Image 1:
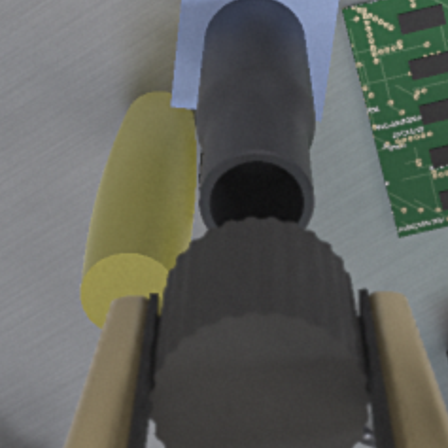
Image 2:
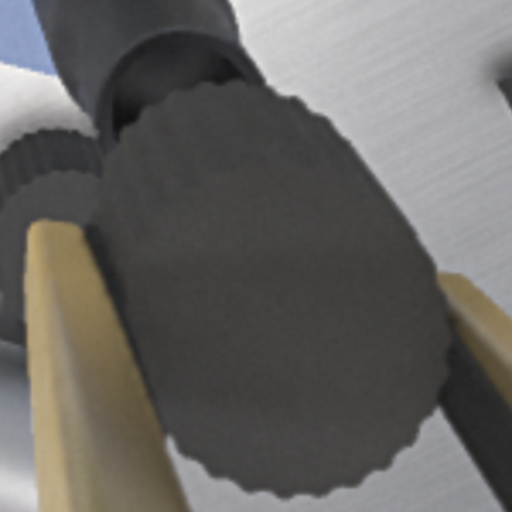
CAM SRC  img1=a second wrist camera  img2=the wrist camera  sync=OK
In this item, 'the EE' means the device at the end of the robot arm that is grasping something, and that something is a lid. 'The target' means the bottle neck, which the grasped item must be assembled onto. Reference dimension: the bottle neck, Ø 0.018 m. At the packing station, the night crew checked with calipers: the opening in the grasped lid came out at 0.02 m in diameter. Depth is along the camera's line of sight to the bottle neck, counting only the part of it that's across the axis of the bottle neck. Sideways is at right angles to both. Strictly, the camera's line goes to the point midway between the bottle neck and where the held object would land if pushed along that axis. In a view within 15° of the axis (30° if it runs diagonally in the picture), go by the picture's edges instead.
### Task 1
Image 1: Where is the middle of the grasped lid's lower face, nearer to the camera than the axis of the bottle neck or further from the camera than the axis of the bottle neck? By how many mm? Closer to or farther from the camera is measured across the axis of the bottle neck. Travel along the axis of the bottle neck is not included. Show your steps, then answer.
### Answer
Image 1: leading end at (258, 301), bottle neck at (256, 203)
Image 2: leading end at (235, 228), bottle neck at (185, 119)
Let g be the gap along the axis, d the offset away from image 1's camera, and s the offset to the right in image 1
s ≈ 0.1 mm
In image 1 it looks 12.6 mm out along the axis: 0.5 g + 0.87 d = 12.6
In image 2 it looks 9.5 mm out along the axis: 0.33 g - 0.79 d - 0.52 s = 9.5
Solving: g = 26.8 mm, d = -0.9 mm
So: 0.9 mm nearer
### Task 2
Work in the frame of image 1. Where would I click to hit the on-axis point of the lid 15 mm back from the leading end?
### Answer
(259, 377)
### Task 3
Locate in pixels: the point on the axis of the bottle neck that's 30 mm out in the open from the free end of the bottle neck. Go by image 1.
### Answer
(258, 322)
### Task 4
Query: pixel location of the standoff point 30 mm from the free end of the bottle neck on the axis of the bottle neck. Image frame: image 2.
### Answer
(244, 231)
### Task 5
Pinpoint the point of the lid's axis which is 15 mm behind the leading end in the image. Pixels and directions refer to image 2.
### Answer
(271, 300)
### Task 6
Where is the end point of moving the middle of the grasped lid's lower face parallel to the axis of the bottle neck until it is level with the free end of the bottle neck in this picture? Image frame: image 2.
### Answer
(184, 128)
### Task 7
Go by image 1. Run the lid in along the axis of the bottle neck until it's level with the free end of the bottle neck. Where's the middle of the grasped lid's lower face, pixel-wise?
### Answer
(257, 198)
